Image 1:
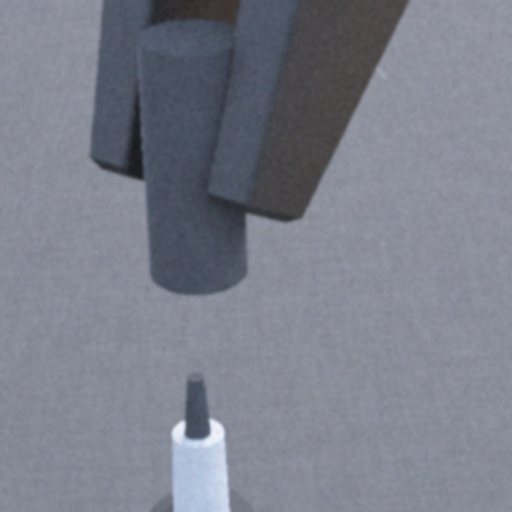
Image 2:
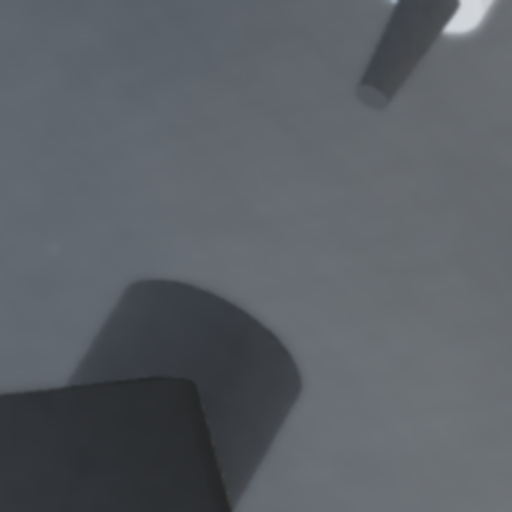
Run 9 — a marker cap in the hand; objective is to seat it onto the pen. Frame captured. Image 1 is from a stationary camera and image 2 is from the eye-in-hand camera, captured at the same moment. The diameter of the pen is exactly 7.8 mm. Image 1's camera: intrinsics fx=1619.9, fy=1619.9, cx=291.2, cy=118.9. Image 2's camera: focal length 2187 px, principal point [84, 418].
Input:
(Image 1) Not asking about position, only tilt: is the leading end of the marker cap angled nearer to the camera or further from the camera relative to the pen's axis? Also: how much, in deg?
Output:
0°
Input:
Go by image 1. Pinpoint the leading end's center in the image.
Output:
[199, 272]
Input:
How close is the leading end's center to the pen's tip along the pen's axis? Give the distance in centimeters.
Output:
1.81 cm
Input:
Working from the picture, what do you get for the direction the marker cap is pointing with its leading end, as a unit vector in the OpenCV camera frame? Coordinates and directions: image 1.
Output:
[0.02, 0.92, 0.39]
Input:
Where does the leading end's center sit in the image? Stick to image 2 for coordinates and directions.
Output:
[212, 340]
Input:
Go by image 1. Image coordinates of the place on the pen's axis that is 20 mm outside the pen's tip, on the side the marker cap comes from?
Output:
[189, 246]
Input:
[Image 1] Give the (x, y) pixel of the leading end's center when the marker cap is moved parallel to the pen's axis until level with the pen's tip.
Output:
[204, 392]
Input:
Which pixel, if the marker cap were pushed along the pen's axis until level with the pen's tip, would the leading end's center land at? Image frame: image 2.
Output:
[342, 121]
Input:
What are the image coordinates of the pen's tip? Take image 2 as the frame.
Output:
[371, 98]
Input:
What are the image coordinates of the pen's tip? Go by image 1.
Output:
[195, 377]
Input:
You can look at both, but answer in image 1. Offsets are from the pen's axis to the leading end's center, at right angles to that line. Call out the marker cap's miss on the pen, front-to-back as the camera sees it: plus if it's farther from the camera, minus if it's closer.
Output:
-4.0 mm
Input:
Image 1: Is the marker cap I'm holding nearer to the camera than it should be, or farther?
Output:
It's nearer than it should be.
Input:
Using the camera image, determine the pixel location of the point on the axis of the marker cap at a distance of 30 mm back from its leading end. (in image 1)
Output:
[189, 55]
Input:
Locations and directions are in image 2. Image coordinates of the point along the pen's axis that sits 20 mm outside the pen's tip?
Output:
[224, 347]
